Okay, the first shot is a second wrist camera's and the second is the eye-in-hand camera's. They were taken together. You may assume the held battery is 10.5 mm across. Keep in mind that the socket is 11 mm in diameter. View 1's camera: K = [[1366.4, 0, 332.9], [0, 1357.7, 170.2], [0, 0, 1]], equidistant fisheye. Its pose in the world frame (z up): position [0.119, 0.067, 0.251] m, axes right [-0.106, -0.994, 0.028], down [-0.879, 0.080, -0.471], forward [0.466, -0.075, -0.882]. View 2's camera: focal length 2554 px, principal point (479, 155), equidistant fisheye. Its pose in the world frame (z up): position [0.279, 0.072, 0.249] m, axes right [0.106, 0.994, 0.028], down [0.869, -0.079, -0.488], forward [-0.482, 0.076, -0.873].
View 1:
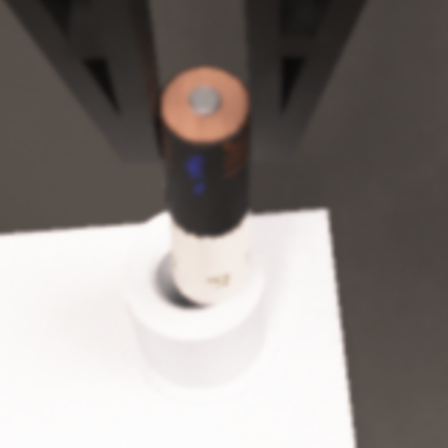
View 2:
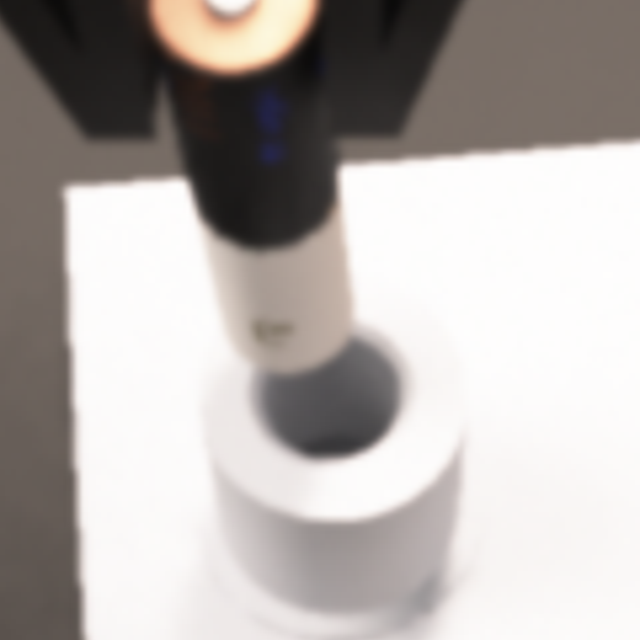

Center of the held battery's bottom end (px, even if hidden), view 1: (211, 270)
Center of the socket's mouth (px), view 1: (192, 272)
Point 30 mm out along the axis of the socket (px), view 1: (177, 175)
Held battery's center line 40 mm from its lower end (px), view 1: (205, 122)
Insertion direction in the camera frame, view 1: [-0.03, 0.47, 0.88]
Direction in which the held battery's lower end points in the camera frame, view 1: [-0.06, 0.48, 0.87]
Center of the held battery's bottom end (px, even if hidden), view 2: (287, 310)
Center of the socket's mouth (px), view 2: (331, 391)
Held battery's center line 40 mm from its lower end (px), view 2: (239, 32)
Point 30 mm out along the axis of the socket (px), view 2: (321, 207)
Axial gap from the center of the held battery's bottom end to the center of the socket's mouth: 7.8 mm
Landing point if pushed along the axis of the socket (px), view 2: (291, 354)
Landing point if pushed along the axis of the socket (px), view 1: (213, 292)
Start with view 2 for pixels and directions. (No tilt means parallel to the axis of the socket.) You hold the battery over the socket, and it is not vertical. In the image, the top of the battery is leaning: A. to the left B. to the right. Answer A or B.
A
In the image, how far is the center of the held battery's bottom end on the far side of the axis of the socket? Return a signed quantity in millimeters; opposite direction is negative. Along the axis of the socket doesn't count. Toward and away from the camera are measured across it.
3.4
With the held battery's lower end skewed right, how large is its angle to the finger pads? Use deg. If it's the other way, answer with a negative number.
2
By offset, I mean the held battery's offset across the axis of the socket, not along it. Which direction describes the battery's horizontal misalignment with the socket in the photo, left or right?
Left
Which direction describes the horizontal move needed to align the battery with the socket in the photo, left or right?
Right
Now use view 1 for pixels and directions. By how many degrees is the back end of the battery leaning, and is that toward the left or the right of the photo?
2°, toward the right.
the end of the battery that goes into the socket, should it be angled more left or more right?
right
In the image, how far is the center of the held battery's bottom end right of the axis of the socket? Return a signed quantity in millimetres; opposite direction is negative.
2.6
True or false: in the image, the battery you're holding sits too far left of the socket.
False
